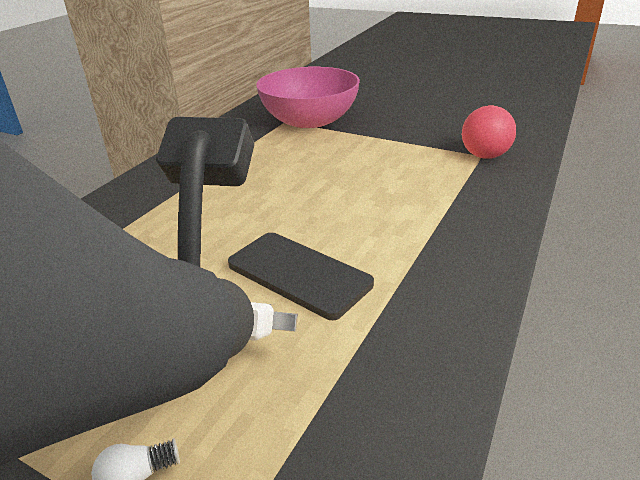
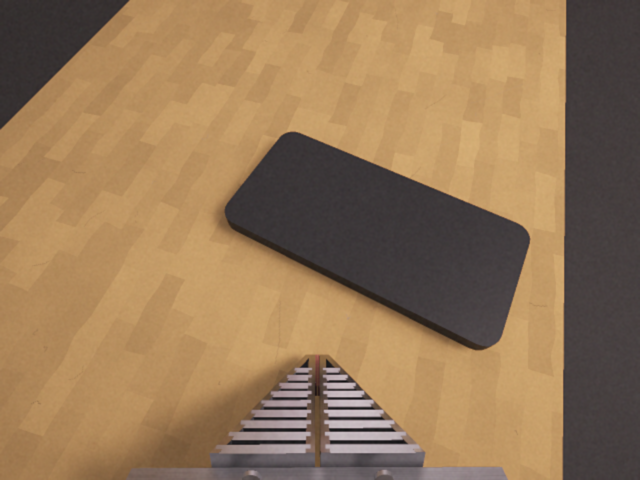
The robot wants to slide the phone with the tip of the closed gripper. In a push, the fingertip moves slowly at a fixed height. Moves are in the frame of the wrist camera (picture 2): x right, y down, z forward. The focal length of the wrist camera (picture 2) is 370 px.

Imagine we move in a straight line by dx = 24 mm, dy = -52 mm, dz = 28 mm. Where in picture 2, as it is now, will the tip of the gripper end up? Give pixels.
[368, 231]

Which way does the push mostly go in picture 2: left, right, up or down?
up

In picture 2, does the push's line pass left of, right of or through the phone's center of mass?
Through it

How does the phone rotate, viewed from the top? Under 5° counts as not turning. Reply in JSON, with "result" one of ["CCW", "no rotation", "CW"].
{"result": "no rotation"}
